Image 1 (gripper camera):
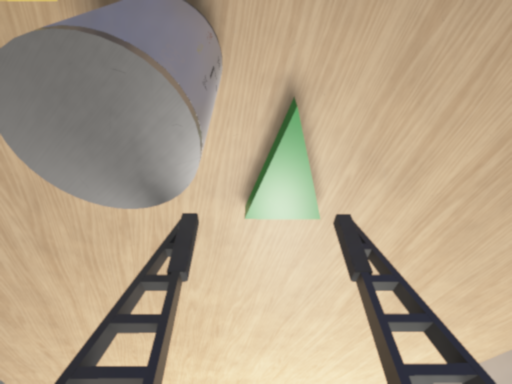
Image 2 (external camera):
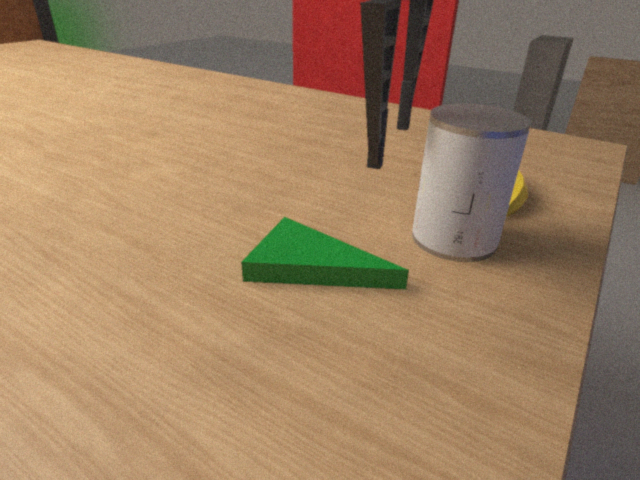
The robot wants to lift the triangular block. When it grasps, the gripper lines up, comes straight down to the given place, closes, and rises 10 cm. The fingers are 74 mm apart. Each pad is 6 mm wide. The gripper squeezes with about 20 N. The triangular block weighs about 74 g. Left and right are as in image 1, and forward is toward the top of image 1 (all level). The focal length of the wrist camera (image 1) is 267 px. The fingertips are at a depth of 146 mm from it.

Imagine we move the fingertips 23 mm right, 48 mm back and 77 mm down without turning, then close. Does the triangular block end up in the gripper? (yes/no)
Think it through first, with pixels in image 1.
Open fingertips: (245, 191) and (328, 192)
Their height above the table: 24 mm
Way in: clear.
Between the pads: nothing. They close 5 mm short of it.
Answer: no

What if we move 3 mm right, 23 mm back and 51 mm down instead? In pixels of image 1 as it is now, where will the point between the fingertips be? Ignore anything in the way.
(267, 189)

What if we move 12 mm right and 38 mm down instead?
(283, 175)

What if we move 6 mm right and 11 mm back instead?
(276, 231)

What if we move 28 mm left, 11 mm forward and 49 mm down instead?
(221, 152)
